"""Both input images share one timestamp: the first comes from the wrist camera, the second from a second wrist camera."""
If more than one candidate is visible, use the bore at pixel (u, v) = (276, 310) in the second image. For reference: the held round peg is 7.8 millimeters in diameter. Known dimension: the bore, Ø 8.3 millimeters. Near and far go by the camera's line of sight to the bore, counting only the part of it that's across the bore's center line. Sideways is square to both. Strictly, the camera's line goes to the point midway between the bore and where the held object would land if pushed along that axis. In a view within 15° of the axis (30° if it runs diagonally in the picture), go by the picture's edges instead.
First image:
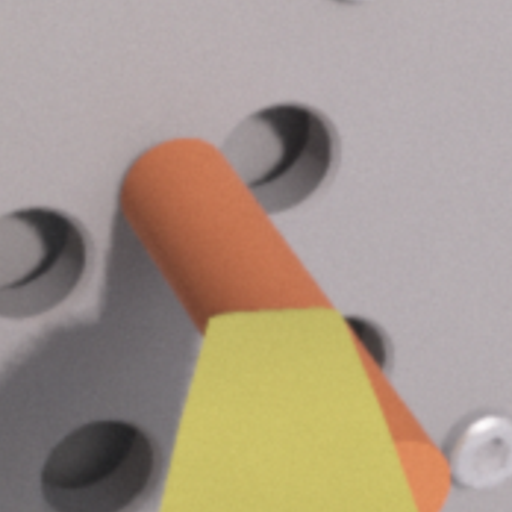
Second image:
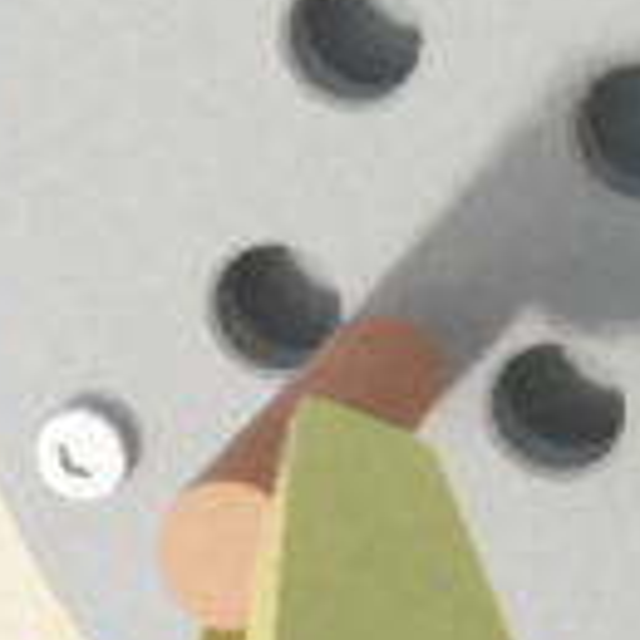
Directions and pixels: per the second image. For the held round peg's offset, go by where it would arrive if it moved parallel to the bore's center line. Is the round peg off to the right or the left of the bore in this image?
The right

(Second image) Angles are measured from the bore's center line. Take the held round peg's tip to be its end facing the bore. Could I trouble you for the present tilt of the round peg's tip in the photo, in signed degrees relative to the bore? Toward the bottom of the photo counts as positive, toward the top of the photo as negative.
+5°

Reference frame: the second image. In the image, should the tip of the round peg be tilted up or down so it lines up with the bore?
up

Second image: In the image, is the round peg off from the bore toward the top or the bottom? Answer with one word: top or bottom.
bottom

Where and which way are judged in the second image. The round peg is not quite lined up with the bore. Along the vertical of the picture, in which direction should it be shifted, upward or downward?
Upward
